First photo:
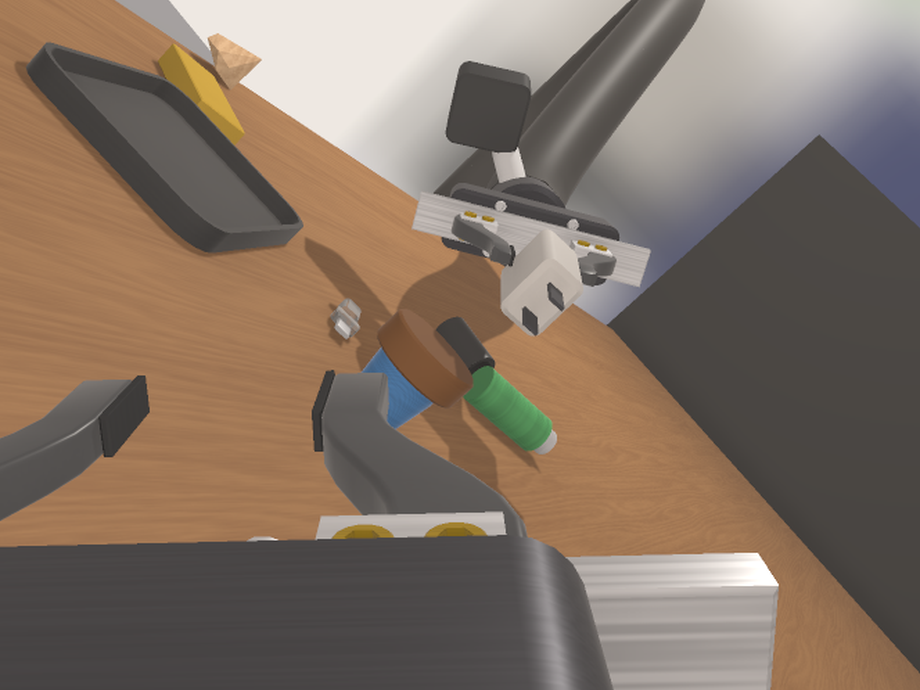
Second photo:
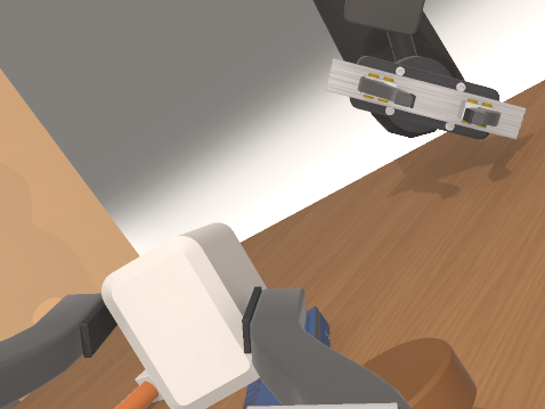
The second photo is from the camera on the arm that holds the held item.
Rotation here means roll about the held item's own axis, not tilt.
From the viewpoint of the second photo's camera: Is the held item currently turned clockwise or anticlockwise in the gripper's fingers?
anticlockwise

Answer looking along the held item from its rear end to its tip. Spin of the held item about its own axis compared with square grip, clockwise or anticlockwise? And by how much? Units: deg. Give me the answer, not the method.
anticlockwise, 28.2°
